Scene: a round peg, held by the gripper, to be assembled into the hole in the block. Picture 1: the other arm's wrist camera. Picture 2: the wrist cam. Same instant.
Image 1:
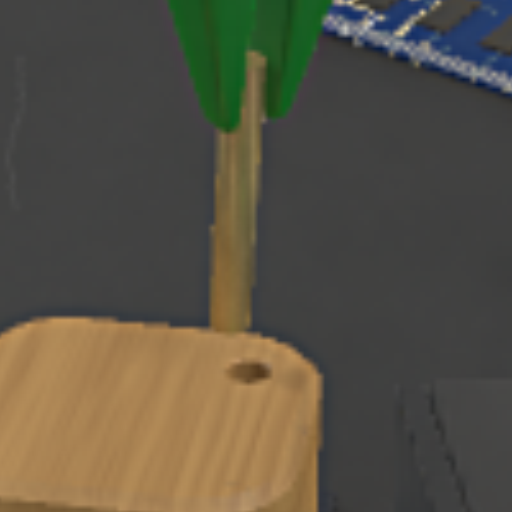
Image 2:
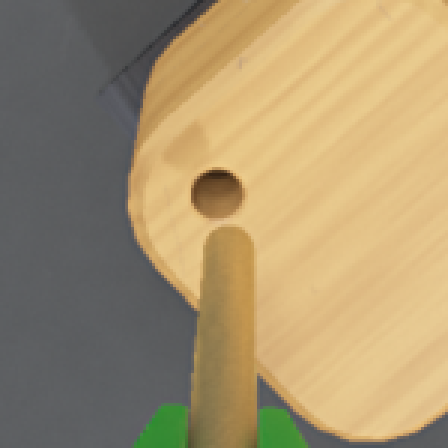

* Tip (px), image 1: (229, 324)
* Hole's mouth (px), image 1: (248, 369)
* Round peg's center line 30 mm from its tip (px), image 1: (240, 123)
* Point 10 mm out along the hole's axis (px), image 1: (249, 305)
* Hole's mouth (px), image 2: (217, 196)
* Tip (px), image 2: (229, 250)
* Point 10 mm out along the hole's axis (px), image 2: (216, 244)
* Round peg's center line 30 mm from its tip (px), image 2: (222, 436)
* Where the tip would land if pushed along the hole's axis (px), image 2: (228, 219)
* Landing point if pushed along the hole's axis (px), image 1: (228, 364)
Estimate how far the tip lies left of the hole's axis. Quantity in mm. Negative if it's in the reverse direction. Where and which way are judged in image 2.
-1
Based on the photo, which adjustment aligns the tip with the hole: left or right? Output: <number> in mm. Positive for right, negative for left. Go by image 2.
-1
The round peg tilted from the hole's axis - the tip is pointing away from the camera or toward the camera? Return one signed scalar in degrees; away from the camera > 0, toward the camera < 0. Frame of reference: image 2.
2.7
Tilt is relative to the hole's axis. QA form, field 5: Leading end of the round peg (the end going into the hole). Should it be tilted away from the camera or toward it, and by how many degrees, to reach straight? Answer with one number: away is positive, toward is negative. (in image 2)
-2.7°
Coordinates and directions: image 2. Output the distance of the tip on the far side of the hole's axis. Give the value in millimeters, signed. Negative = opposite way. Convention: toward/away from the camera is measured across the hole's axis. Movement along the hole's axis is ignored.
3
